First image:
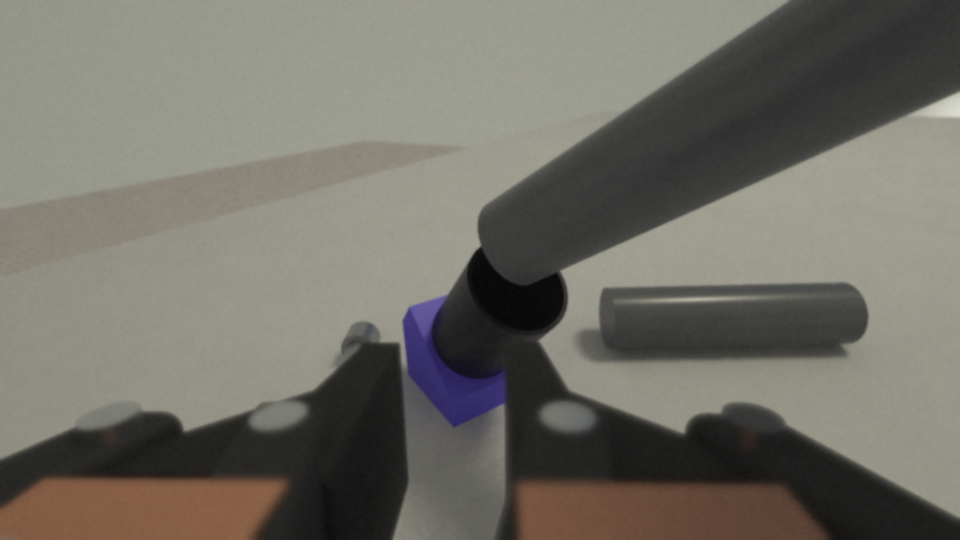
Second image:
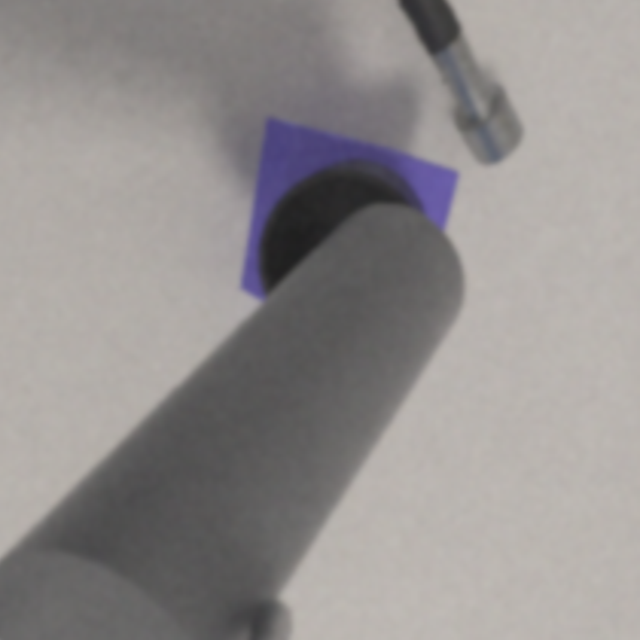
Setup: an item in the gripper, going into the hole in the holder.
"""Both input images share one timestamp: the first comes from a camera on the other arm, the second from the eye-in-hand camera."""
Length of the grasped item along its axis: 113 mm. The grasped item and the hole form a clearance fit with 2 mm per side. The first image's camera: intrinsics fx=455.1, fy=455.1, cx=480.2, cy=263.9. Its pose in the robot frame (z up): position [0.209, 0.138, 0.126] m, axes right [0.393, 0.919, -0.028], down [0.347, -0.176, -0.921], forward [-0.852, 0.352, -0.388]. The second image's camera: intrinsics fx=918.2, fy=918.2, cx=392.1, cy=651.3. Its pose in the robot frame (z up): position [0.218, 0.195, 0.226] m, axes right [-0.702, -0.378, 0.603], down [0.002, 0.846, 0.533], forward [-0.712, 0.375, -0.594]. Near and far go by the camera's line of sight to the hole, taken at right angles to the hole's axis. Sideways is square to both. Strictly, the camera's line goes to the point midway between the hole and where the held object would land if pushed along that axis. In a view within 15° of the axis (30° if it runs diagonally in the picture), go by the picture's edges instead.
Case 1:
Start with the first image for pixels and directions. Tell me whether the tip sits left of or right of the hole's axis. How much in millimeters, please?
10.3 mm left
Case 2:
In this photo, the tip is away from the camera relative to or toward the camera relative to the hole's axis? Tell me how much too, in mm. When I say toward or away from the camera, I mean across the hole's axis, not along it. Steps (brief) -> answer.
Tip at [512, 241], hole at [519, 284]
Gap along the axis ≈ 10.1 mm
Pushed straight in, it lands at [500, 257]
Its miss has a component of 9.4 px away from the camera
Scale that way ≈ 2.31 px/mm
Offset = 9.4 / 2.31 = 4.1 mm
Answer: 4.1 mm away
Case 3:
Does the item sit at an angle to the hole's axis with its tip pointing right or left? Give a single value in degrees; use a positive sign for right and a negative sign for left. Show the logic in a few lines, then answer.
Tip at [512, 241]
50 mm back along its center line: [651, 164]
If it were straight, that would be at [595, 127]
The difference has a component of 68.4 px right
At about 4.13 px/mm, that's 68.4 / 4.13 = 16.6 mm
Its rear end leans asin(16.6 / 50) = 19° that way, so its tip points left
Answer: -19
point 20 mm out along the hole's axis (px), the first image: [546, 252]
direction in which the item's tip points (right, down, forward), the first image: [-0.65, 0.35, 0.67]
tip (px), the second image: [394, 281]
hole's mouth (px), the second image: [343, 266]
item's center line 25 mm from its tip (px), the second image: [352, 333]
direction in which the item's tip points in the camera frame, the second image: [0.31, -0.66, 0.68]
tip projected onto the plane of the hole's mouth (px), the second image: [396, 273]
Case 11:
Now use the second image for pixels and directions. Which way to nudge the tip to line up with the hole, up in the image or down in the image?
up
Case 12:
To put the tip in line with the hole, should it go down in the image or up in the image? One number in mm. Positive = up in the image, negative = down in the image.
1.4
